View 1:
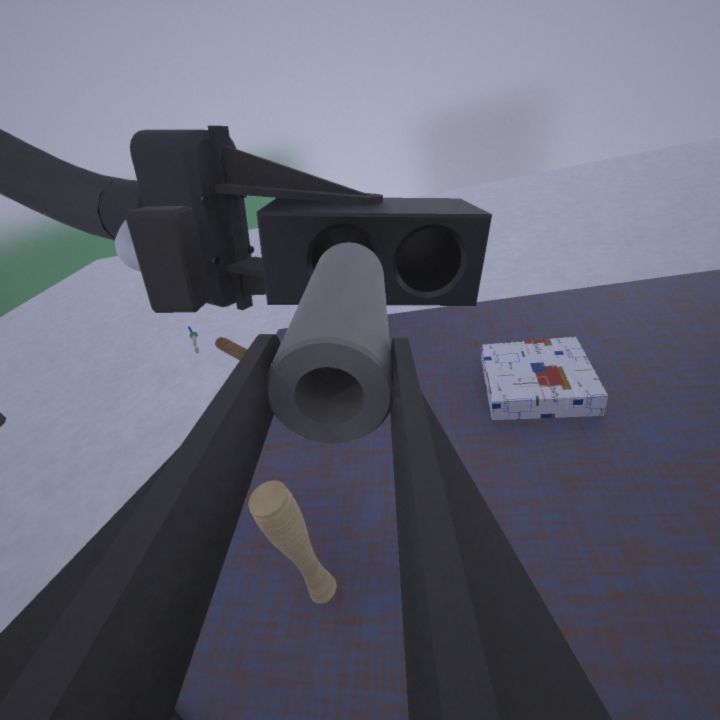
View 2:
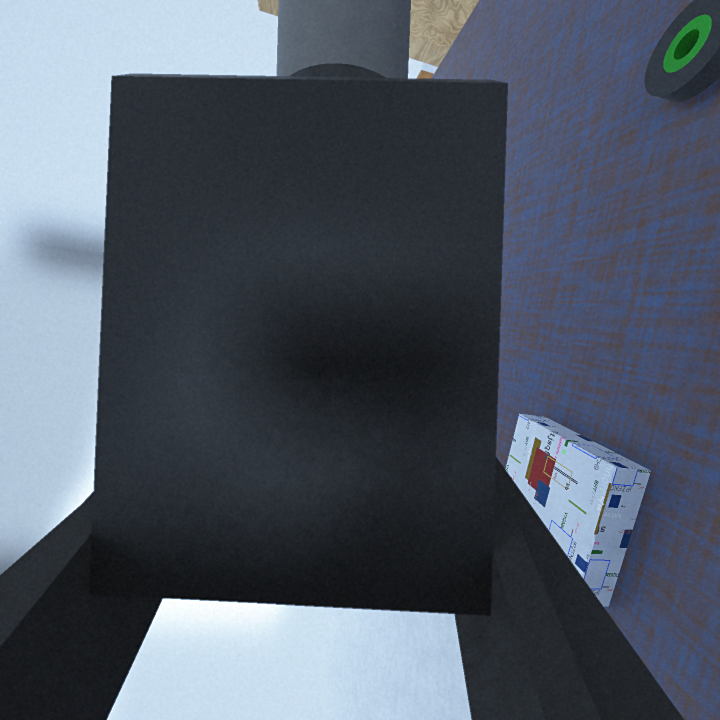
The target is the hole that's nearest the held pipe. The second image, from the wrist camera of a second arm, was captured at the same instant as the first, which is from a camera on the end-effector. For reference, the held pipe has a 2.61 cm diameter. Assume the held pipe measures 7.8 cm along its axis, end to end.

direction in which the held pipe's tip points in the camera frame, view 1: [0.03, -0.50, 0.87]
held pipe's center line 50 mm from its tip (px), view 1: (339,335)
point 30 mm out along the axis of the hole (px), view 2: (341,57)
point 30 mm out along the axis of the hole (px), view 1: (342,284)
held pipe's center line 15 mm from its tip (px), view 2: (344,35)
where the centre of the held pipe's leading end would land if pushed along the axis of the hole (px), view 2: (337,215)
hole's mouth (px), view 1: (343,262)
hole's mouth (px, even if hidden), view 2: (336,210)
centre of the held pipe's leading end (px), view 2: (341,112)
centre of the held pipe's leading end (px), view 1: (349,277)
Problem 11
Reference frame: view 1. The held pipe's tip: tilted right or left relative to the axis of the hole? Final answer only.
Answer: right
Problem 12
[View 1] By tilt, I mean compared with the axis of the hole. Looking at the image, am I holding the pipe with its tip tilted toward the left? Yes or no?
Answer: No
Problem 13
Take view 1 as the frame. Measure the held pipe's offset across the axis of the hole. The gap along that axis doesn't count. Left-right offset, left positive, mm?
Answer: -2.6 mm
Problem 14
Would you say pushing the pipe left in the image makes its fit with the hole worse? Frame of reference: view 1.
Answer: No
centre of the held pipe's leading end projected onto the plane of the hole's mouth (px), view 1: (349,262)
